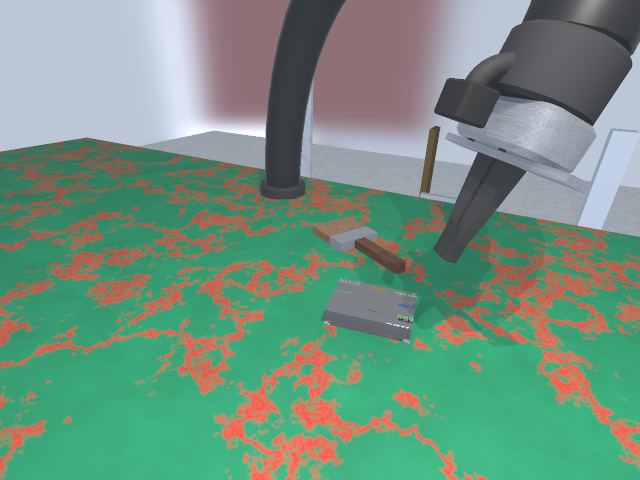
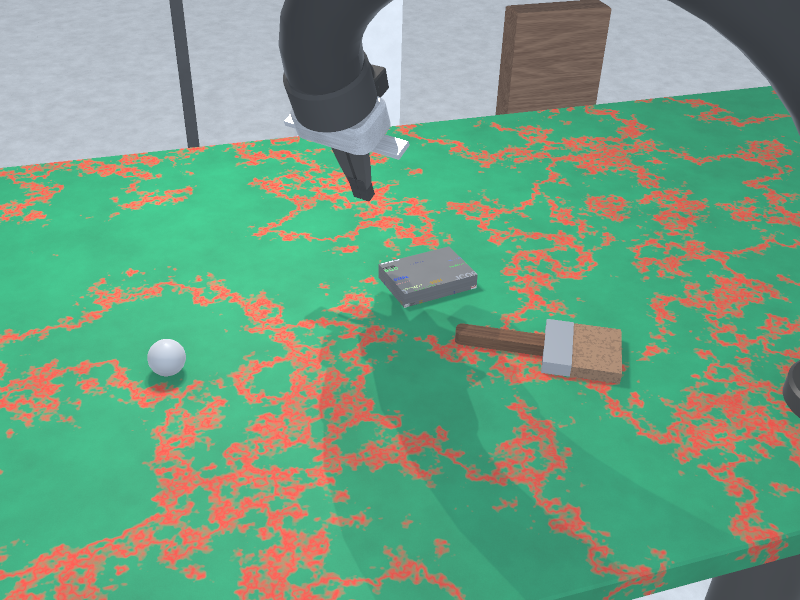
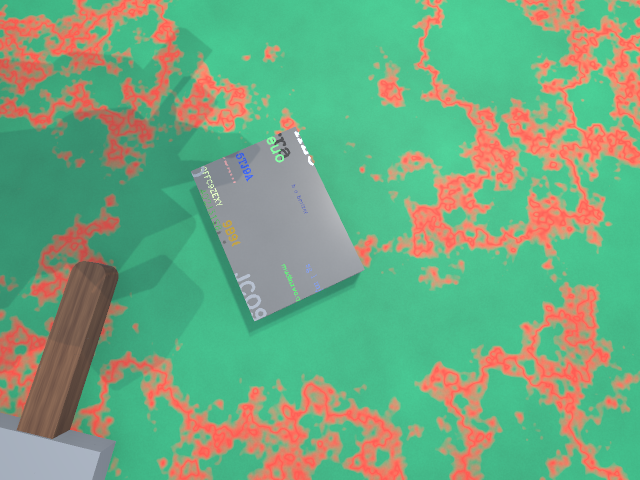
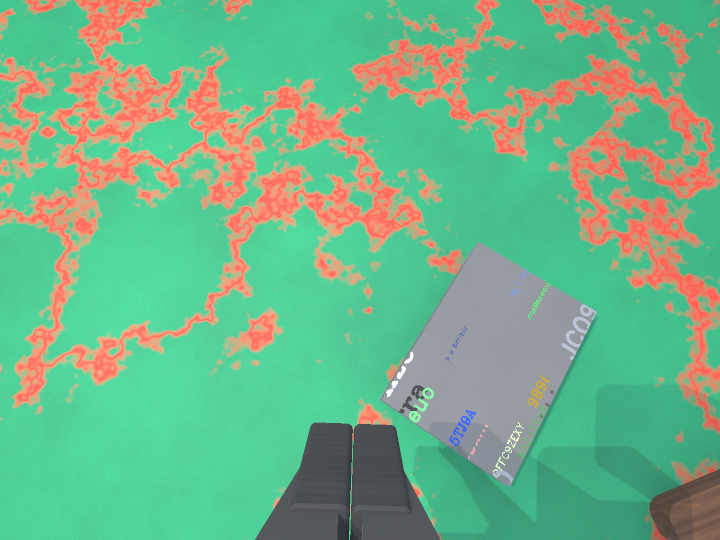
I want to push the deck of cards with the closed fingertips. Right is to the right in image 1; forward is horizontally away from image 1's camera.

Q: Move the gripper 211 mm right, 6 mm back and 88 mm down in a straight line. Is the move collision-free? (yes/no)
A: no
